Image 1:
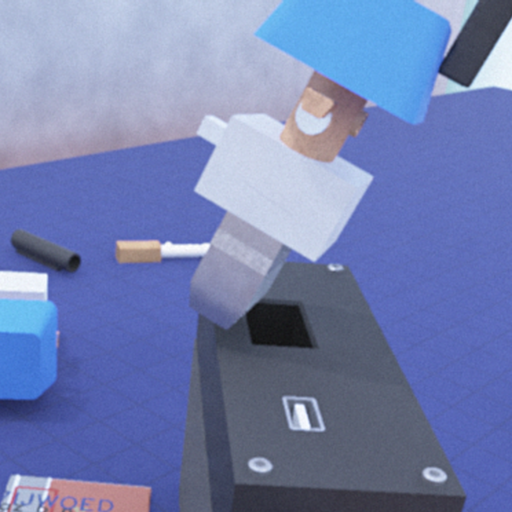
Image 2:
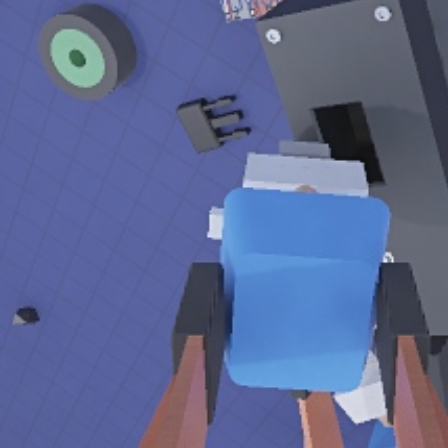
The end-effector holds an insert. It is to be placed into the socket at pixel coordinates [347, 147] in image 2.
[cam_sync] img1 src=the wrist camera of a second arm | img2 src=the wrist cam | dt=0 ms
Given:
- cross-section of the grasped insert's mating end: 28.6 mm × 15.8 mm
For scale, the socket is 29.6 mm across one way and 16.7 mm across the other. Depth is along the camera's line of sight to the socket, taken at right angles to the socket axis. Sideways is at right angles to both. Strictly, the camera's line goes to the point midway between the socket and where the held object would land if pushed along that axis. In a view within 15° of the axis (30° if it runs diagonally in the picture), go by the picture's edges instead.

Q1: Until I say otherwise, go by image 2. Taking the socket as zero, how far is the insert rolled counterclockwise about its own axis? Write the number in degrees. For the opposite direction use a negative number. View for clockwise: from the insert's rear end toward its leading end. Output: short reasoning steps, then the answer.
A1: Across its leading end, its midline runs from [283, 171] to [317, 174]
Matched to the socket, that would run from [284, 177] to [317, 168]
So it's rolled about 22° clockwise
Answer: -22

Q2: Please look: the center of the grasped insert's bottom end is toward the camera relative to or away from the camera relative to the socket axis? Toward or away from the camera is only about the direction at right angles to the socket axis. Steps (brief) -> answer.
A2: Image 2: leading end at [300, 173], socket at [347, 147]
Image 1: leading end at [218, 309], socket at [277, 321]
Let g be the gap along the axis, d the offset away from image 2's camera, and s the offset to the right in image 2
s ≈ -8.4 mm
In image 2 it looks 15.9 mm out along the axis: 0.55 g + 0.84 d + 0.03 s = 15.9
In image 1 it looks 0.9 mm out along the axis: 0.91 g - 0.33 d - 0.23 s = 0.9
Solving: g = 4.7 mm, d = 16.1 mm
Answer: Away

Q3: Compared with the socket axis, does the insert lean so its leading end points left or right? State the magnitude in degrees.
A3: Left, 14°

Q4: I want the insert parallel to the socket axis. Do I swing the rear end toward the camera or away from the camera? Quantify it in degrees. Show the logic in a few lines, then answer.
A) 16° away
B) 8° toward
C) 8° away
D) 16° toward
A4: Leading end at [300, 173]
50 mm back along its center line: [300, 246]
If it were straight, that would be at [239, 261]
The difference has a component of 37.6 px toward the camera
At about 2.65 px/mm, that's 37.6 / 2.65 = 14.2 mm
Its rear end leans asin(14.2 / 50) = 16° that way, so its leading end points away from the camera
Answer: A

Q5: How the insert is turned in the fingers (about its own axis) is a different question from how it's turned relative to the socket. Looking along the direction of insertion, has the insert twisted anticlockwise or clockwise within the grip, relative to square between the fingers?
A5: clockwise
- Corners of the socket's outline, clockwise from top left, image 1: [242, 298], [299, 302], [314, 347], [252, 343]
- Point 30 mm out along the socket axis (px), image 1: [293, 217]
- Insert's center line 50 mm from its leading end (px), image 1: [312, 139]
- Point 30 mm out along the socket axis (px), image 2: [318, 194]
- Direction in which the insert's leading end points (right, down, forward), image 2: [0.00, -0.33, 0.94]
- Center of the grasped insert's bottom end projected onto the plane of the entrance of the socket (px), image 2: [305, 166]
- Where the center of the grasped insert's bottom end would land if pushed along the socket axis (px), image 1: [216, 325]

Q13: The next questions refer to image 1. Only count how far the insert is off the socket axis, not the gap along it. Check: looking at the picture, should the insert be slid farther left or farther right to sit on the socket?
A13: Farther right

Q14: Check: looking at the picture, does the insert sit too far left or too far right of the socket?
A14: Too far left

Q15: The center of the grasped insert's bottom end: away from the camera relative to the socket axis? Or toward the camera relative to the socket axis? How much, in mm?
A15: Toward, 7.9 mm

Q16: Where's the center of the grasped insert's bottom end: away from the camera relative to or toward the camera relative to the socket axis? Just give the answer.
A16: Toward
